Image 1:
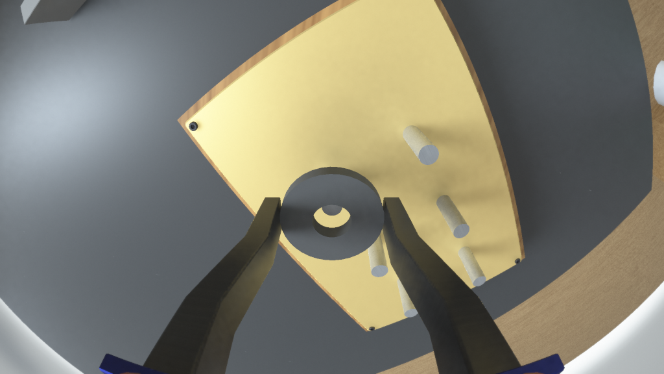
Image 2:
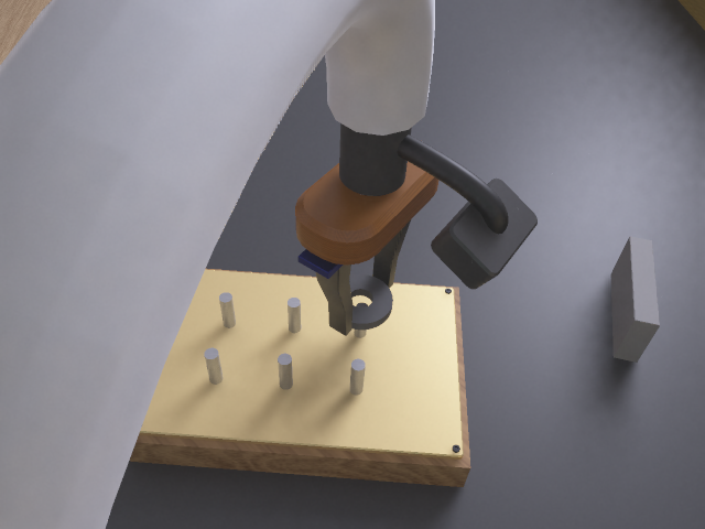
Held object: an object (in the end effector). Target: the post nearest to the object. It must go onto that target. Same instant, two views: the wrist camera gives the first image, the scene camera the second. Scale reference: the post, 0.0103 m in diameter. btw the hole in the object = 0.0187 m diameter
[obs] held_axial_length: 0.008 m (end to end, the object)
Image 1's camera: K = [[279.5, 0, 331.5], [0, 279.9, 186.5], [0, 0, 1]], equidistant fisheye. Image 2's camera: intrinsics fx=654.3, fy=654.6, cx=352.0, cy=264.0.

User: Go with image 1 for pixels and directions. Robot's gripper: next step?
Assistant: It's lined up and straight, so push it straight on.
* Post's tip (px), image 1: (332, 207)
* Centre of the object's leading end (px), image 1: (332, 212)
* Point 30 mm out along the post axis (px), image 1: (331, 246)
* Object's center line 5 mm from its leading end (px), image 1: (332, 218)
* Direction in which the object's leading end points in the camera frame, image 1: [0.00, -0.47, 0.88]
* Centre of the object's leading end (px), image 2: (360, 304)
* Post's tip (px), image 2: (362, 307)
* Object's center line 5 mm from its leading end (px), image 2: (360, 300)
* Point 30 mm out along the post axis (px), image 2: (364, 282)
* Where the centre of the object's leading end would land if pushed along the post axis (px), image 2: (360, 306)
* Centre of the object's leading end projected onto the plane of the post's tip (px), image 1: (332, 210)
